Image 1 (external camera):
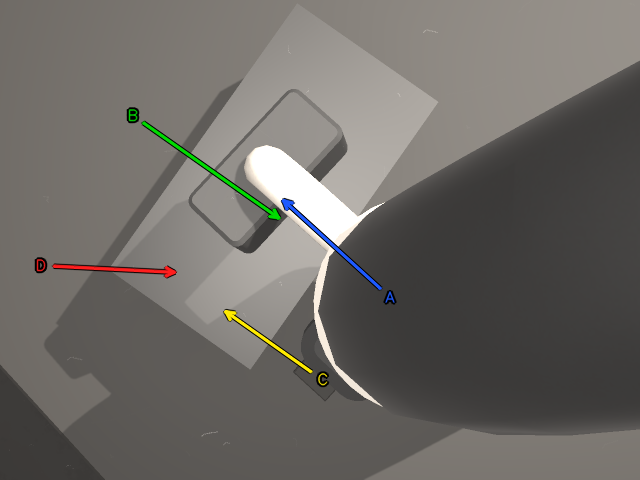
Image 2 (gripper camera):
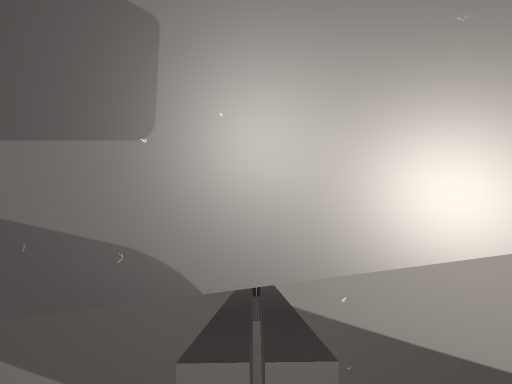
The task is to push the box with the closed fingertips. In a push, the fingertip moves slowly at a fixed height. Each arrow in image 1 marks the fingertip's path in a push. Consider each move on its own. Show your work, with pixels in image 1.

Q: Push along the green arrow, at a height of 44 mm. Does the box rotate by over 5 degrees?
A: Center of mass: [278, 192]
Path: [143, 123] to [278, 217]
Looking along the push, its line passes 9 mm right of the center of mass.
Pushing on the right turns it counterclockwise.
Answer: Yes

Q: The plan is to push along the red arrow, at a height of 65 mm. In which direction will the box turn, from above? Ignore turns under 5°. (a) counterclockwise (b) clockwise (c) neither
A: Center of mass: [278, 192]
Path: [54, 266] to [174, 272]
Looking along the push, its line passes 38 mm right of the center of mass.
Pushing on the right turns it counterclockwise.
Answer: a
